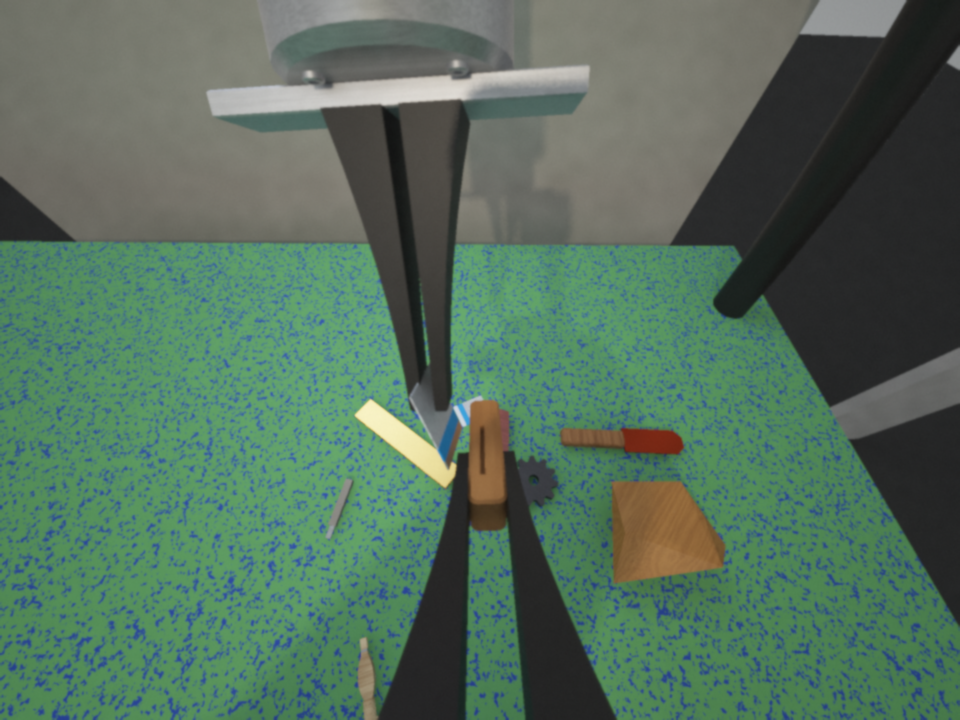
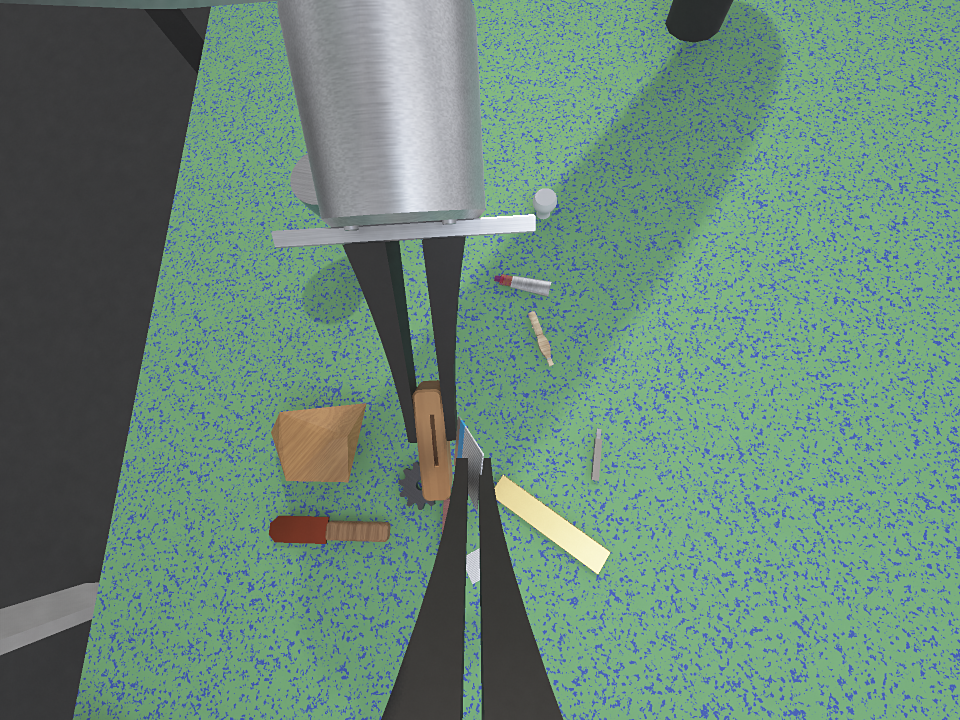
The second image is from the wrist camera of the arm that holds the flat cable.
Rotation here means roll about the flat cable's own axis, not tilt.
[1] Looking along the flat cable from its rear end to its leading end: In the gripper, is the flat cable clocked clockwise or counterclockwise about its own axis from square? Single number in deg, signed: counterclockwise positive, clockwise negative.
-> -5.3

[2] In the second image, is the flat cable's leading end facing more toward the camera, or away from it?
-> Away

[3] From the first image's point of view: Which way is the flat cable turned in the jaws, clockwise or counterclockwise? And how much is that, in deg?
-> Clockwise, 5.3 degrees
